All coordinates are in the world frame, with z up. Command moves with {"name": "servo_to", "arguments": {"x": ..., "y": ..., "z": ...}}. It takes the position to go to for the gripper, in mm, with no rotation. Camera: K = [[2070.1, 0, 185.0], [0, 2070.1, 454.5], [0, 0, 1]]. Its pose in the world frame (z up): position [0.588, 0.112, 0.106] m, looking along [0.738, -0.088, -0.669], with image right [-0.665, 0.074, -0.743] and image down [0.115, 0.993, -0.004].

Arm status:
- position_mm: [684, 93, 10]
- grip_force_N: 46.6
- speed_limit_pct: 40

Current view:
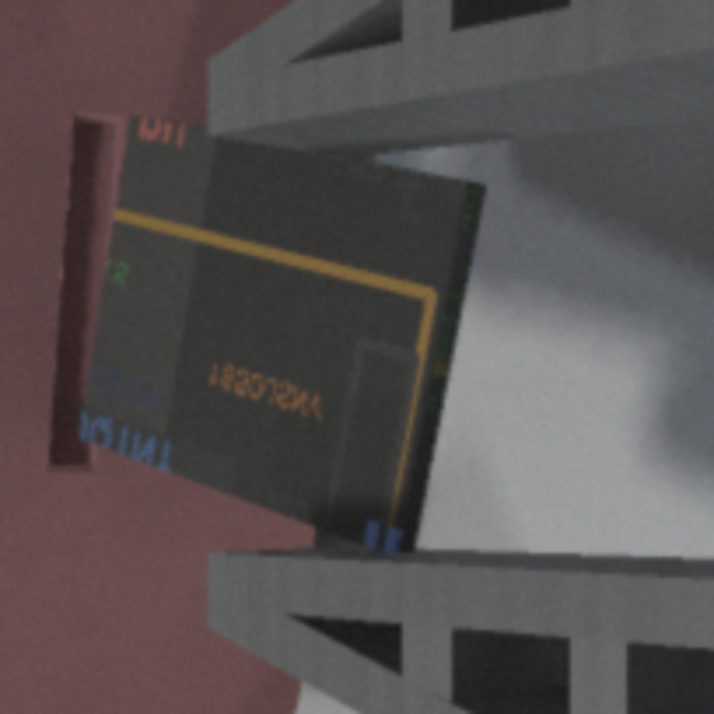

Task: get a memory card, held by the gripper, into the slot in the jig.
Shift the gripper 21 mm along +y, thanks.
{"name": "servo_to", "arguments": {"x": 684, "y": 114, "z": 10}}
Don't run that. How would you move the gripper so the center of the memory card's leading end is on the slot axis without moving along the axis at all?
{"name": "servo_to", "arguments": {"x": 684, "y": 94, "z": 10}}
